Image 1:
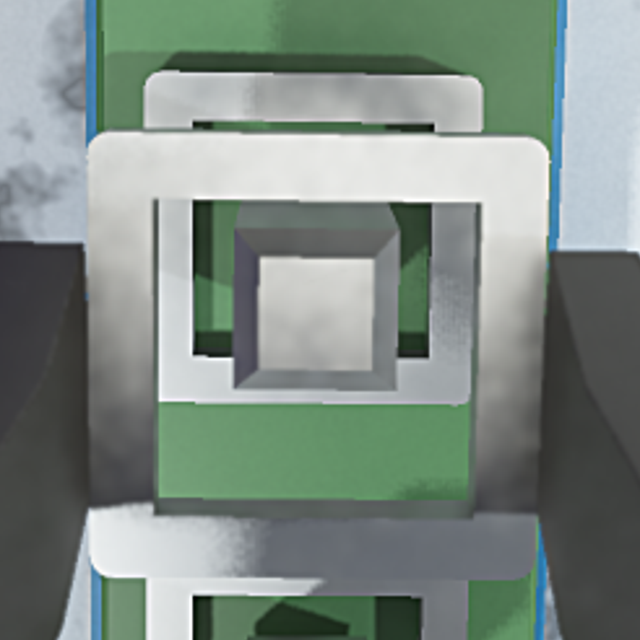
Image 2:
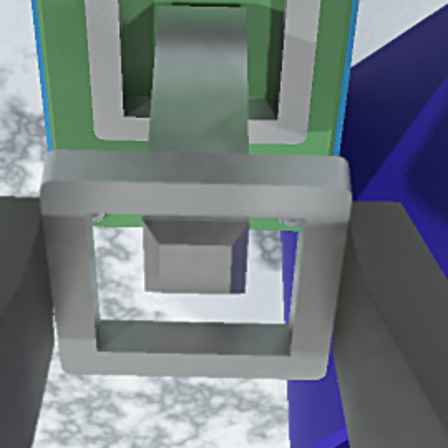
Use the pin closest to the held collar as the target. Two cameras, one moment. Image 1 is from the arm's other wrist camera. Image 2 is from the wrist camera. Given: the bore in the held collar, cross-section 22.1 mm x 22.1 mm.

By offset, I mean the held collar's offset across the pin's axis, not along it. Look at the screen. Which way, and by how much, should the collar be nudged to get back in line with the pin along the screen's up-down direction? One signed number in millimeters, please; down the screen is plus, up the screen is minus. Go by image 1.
-2.4 mm
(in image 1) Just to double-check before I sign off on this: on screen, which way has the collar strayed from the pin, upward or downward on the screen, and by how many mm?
Downward, 2.4 mm
